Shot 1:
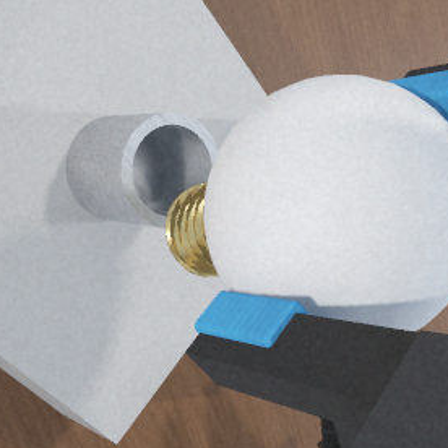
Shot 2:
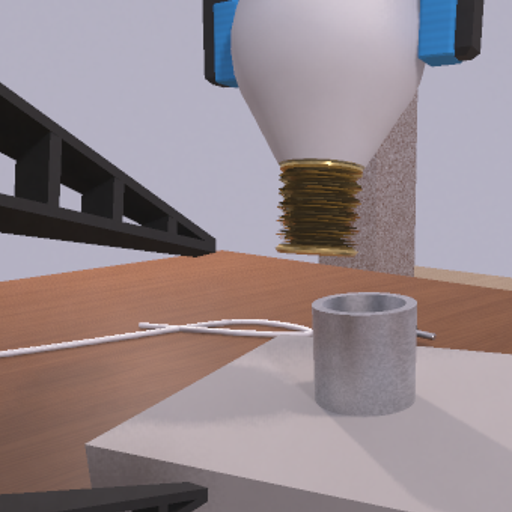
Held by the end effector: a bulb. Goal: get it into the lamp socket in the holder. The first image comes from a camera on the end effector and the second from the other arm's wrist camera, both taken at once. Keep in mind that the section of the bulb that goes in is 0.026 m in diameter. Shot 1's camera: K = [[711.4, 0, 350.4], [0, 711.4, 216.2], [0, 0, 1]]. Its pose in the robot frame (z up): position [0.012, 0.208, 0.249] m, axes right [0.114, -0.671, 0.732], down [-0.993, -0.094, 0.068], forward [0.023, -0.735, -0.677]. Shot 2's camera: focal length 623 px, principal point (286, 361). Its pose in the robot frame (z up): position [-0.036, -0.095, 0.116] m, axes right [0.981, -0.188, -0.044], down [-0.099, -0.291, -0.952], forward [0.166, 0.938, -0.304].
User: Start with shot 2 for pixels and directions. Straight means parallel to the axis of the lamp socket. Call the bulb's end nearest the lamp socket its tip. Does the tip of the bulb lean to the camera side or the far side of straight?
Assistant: It leans to the camera side, by 10°.
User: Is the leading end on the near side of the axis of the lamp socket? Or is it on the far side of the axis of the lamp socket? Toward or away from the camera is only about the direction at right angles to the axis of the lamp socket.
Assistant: Near side
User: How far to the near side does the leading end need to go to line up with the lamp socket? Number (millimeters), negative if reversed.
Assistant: -5.6
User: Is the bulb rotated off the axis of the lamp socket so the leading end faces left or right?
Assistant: Left
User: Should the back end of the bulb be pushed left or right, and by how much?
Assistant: Left, 5°
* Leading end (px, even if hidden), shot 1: (206, 230)
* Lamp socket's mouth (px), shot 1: (174, 171)
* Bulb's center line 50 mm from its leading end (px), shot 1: (316, 216)
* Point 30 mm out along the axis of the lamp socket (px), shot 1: (239, 173)
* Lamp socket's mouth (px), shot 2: (363, 302)
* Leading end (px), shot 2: (316, 254)
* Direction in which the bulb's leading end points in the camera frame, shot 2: [-0.05, 0.99, 0.14]
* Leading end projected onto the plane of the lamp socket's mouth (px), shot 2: (317, 308)
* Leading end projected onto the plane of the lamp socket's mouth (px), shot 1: (172, 225)
